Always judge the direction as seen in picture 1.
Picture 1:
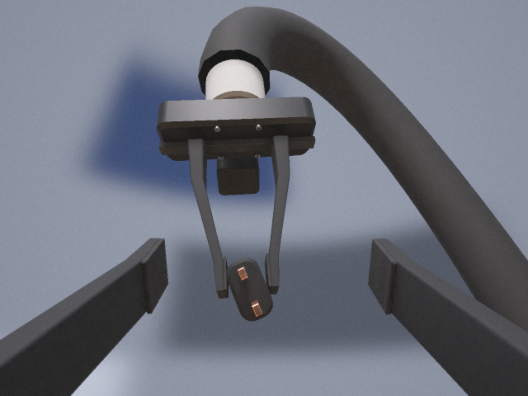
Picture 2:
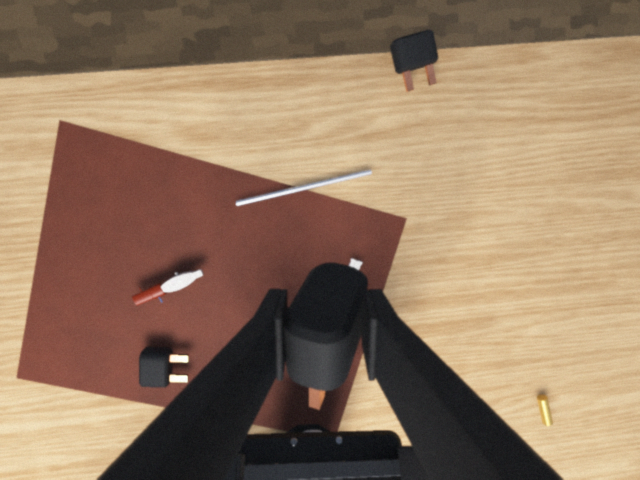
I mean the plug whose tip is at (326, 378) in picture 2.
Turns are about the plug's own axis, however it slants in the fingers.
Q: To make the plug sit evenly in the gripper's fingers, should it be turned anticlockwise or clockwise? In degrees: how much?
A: Clockwise, 19°

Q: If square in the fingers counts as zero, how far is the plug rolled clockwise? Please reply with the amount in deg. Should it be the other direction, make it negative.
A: -19
